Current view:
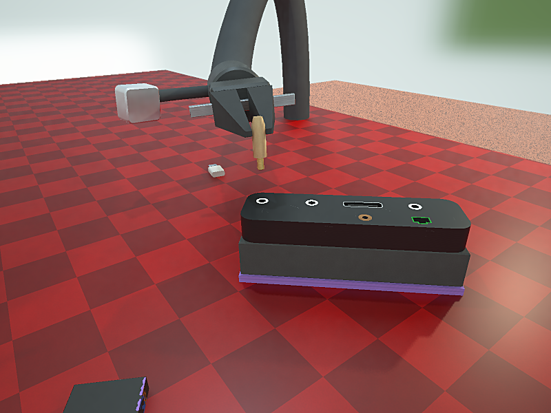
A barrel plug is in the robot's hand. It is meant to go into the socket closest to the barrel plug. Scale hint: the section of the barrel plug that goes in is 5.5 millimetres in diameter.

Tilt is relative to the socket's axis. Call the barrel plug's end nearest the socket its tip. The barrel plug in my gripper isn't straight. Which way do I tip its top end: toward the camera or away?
Toward the camera.
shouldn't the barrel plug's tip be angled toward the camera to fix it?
no
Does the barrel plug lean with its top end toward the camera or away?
away
